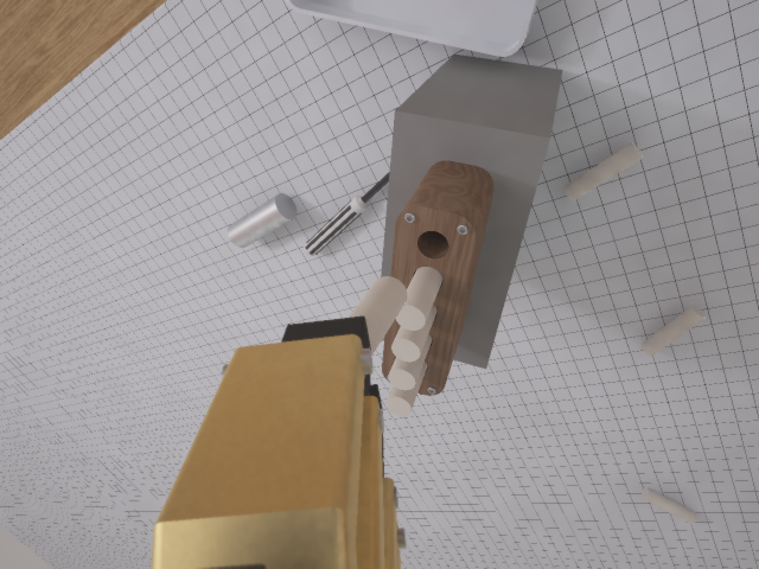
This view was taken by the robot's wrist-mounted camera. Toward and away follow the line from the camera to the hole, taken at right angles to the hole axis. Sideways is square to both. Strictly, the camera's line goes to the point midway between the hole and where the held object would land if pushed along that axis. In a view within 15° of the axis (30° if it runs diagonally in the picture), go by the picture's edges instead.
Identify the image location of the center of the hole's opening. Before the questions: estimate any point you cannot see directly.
[432, 245]

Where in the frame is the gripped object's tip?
[391, 290]

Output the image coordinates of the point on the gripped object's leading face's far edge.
[386, 301]

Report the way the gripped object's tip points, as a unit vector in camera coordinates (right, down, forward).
[0.39, -0.52, 0.76]

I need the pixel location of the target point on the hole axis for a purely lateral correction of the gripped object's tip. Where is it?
[401, 310]

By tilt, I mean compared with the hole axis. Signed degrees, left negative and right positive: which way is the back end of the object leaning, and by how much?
-4°

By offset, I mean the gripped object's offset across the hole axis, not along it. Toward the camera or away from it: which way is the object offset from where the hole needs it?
Toward
